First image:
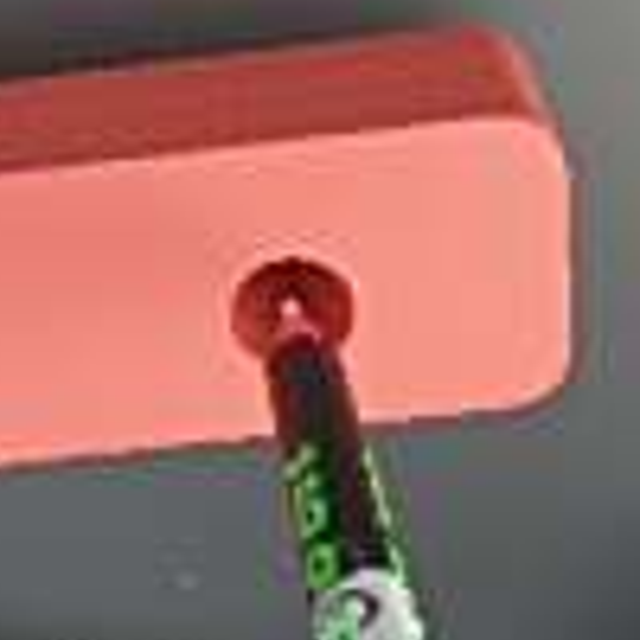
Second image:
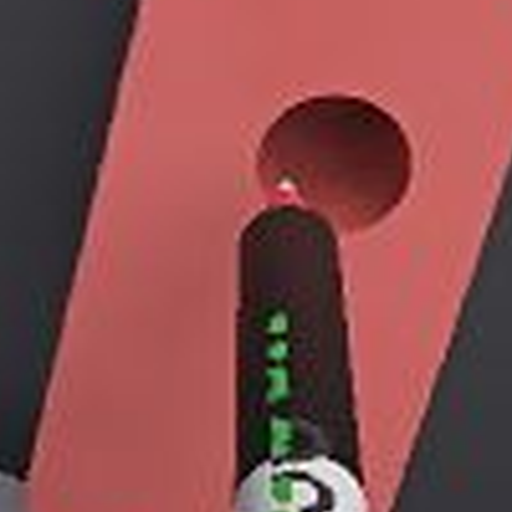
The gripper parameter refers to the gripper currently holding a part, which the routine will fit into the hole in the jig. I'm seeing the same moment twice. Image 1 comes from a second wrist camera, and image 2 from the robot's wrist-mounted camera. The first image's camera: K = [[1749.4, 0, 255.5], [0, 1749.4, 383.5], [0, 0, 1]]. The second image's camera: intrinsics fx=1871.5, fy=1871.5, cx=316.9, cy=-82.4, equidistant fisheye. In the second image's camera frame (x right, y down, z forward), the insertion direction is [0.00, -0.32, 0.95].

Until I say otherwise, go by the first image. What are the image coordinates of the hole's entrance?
(292, 314)

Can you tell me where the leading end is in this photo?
(288, 304)

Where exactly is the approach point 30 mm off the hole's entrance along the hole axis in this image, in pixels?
(302, 437)

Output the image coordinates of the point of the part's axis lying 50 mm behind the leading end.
(344, 535)

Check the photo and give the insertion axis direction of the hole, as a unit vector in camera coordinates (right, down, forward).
[-0.02, -0.51, 0.86]

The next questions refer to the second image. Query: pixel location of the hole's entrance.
(334, 166)

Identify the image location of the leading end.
(285, 185)

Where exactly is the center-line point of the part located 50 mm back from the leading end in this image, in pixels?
(296, 427)

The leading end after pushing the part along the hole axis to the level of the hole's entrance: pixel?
(286, 156)

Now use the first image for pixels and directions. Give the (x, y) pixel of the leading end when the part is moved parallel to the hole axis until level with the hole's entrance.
(286, 279)

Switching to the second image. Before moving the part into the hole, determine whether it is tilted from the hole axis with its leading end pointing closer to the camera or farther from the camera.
farther

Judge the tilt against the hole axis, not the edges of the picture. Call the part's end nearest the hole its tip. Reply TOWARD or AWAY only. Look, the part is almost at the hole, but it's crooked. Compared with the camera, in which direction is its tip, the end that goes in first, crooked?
AWAY

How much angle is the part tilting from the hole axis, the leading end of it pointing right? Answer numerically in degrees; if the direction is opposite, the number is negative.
-2

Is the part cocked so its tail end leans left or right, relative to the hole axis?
right

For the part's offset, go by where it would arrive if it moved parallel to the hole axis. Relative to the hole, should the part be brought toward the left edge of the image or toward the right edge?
It should be brought toward the right edge.

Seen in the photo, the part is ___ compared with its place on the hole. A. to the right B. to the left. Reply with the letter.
B

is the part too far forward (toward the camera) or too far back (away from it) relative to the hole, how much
too far forward, 1.1 mm

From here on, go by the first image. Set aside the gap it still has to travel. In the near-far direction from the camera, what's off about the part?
It's too near the camera.

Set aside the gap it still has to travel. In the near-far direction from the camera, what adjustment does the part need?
Move it farther from the camera.

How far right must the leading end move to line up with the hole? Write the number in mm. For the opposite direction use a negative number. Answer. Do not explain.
0.5

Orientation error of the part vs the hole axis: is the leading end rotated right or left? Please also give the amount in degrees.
left, 5°

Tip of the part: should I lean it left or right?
Right.
